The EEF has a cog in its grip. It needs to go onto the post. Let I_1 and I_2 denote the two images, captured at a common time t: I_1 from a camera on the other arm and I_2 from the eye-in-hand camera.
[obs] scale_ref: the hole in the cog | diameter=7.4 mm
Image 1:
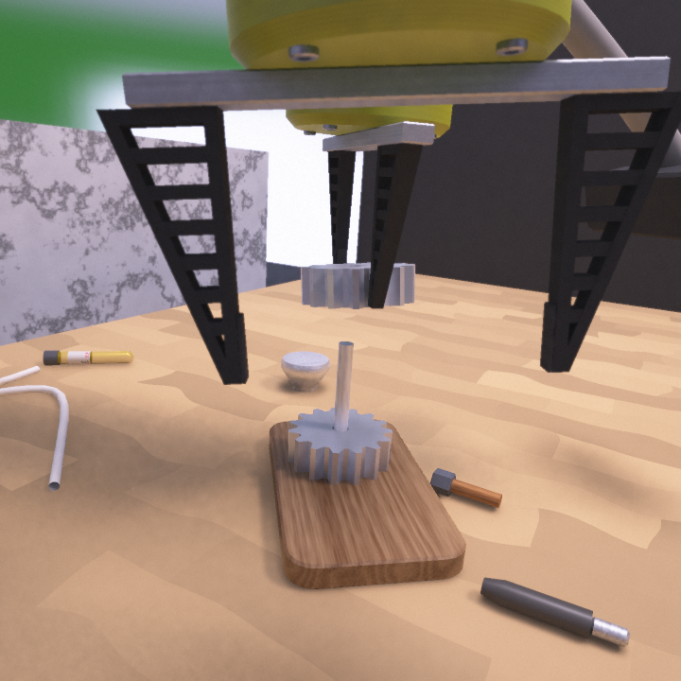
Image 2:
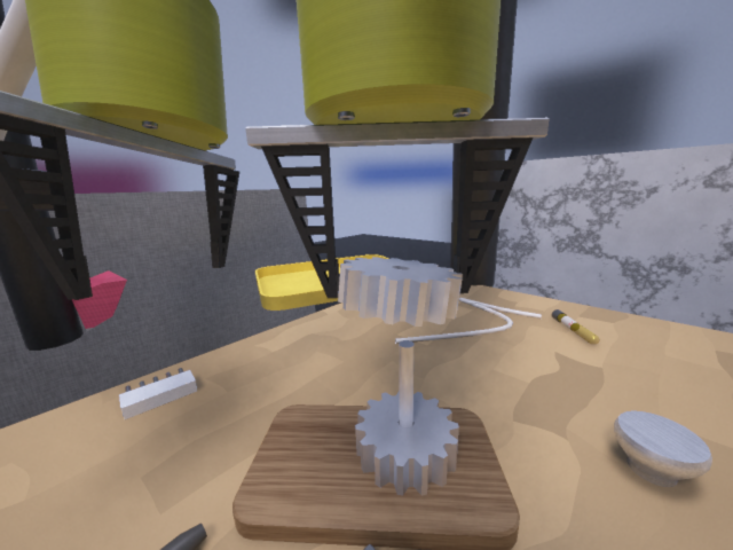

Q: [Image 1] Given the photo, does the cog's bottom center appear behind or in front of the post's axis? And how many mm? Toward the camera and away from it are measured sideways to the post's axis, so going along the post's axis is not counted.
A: In front, 3 mm

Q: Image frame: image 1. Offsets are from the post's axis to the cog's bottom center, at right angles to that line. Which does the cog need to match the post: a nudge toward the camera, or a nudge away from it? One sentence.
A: It needs a nudge away from the camera.

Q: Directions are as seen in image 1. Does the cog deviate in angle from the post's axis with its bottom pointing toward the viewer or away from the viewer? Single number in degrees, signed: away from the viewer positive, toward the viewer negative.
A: -5

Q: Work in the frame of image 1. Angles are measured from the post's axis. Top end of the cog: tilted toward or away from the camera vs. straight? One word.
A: away

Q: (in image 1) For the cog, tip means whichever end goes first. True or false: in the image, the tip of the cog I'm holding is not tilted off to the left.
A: True

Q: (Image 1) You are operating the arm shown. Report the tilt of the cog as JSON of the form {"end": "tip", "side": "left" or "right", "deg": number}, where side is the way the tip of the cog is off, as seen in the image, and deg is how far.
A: {"end": "tip", "side": "right", "deg": 5}
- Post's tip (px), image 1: (346, 343)
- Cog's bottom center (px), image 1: (358, 301)
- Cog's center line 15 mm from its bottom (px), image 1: (357, 265)
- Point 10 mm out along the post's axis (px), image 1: (347, 321)
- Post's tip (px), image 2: (406, 343)
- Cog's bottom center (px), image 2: (396, 303)
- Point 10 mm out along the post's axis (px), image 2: (406, 322)
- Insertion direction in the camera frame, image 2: [0.03, 0.96, 0.27]
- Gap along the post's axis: 20 mm
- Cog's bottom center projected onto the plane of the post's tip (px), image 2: (396, 347)
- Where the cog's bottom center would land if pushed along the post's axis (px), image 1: (354, 346)

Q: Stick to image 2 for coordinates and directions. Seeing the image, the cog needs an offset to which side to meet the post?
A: The right

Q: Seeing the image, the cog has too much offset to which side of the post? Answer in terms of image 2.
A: The left
